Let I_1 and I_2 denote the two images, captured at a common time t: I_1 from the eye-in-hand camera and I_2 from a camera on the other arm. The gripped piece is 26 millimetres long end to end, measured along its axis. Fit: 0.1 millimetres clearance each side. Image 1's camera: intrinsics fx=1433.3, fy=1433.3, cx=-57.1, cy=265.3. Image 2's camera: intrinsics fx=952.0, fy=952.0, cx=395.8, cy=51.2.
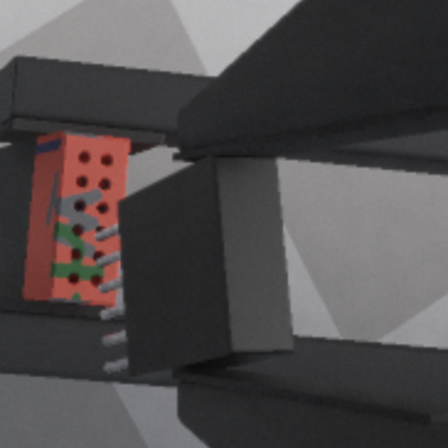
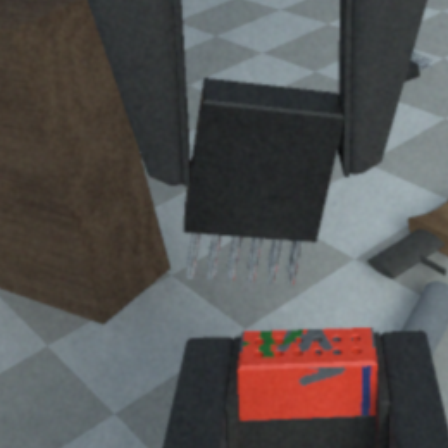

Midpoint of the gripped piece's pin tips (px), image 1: (115, 301)
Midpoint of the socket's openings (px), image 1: (90, 219)
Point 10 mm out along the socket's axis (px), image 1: (127, 215)
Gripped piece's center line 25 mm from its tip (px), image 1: (249, 254)
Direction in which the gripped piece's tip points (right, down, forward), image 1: [-0.32, 0.17, 0.93]
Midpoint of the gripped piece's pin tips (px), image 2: (240, 273)
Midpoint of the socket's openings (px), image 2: (307, 345)
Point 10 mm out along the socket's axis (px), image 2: (307, 282)
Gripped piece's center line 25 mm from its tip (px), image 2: (272, 101)
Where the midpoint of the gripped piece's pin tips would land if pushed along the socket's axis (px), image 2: (243, 343)
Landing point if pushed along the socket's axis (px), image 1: (76, 299)
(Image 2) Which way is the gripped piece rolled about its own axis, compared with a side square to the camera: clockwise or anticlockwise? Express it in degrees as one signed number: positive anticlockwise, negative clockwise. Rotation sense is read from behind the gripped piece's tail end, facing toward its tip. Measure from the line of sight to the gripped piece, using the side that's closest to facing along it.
8
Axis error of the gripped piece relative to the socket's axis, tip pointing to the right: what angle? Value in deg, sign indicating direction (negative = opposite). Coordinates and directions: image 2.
-10
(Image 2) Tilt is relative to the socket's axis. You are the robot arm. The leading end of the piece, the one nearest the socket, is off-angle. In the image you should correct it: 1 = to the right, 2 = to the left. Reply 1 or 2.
1
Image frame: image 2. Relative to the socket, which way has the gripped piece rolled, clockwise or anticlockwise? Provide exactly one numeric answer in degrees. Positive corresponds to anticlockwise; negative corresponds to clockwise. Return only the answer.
5
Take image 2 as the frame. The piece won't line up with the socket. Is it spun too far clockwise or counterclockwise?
It's spun 5° too far counterclockwise.
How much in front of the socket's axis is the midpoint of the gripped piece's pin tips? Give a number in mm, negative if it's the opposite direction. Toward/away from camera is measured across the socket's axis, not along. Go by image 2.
-1
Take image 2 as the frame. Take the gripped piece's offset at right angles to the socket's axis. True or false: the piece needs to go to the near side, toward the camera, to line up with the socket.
True
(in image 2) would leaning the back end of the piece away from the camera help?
yes
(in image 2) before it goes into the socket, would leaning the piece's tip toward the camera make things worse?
no
